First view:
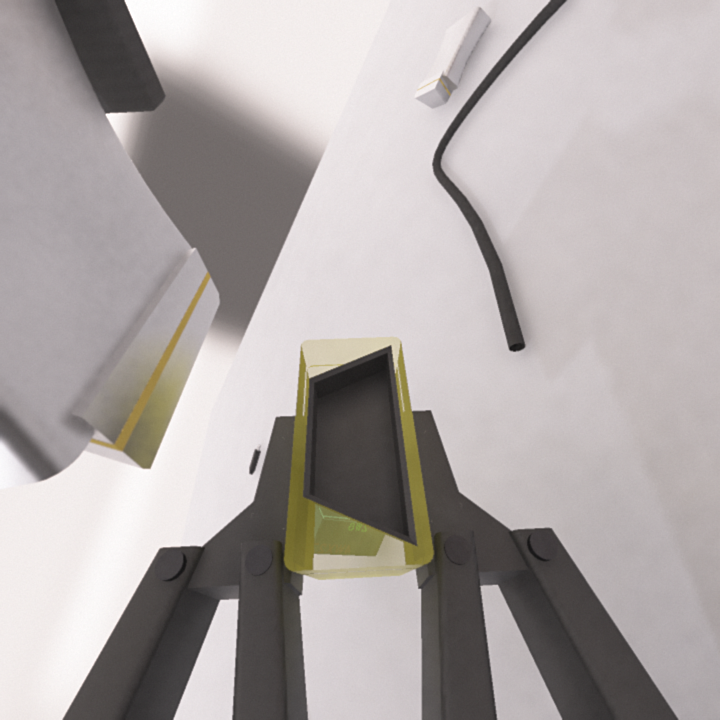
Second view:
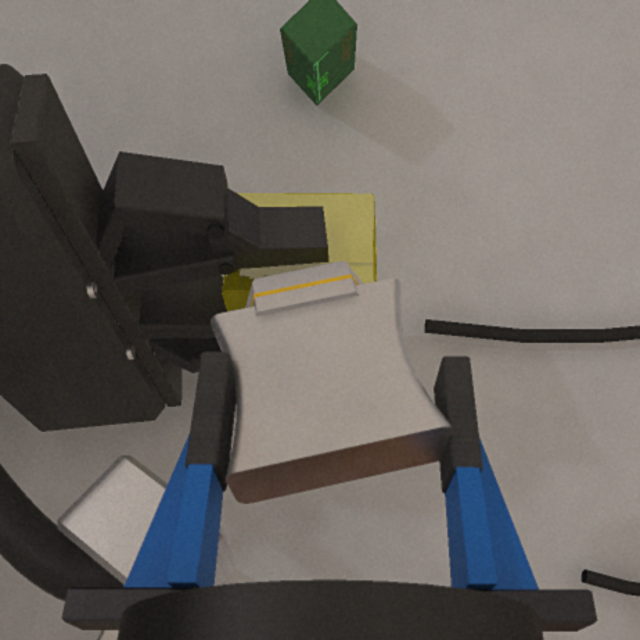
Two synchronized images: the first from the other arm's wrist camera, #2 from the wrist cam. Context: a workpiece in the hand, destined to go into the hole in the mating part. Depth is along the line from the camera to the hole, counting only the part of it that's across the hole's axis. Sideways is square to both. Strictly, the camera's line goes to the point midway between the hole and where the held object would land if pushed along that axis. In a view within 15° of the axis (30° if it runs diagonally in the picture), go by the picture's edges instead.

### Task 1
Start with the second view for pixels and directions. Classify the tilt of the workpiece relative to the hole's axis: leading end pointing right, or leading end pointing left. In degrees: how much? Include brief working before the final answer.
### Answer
Leading end at (304, 292)
50 mm back along its center line: (342, 462)
If it were straight, that would be at (295, 479)
The difference has a component of 44.7 px right
At about 4.72 px/mm, that's 44.7 / 4.72 = 9.5 mm
Its tail end leans asin(9.5 / 50) = 11° that way, so its leading end points left
=> Left, 11°

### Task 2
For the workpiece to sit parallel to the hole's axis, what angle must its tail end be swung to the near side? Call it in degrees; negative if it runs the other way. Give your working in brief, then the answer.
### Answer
If it were straight, the workpiece would be seen about 53° from end-on
It's seen about 45° from end-on
Its tail end leans 53 - 45 = 8° to the near side, so its leading end points to the far side
=> -8

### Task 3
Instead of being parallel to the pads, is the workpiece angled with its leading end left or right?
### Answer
Left

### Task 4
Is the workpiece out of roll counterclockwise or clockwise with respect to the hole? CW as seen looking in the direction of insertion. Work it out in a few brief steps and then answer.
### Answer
Across its leading end, its midline runs from (235, 306) to (371, 278)
Matched to the hole, that would run from (234, 303) to (371, 282)
So it's rolled about 4° counterclockwise
=> Counterclockwise

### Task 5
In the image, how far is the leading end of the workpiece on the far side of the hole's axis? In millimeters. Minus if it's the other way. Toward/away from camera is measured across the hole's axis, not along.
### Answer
-33.4

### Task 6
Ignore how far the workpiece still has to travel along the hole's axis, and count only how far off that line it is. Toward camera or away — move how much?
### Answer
33.4 mm away from the camera.
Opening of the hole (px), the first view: (354, 428)
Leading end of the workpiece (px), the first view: (145, 373)
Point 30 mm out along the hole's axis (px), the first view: (350, 330)
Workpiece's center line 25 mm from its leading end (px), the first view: (12, 213)
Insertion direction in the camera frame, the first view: [0.00, 0.58, 0.81]
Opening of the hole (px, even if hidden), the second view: (302, 313)
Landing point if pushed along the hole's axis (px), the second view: (306, 241)
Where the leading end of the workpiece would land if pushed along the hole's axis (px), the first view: (190, 419)
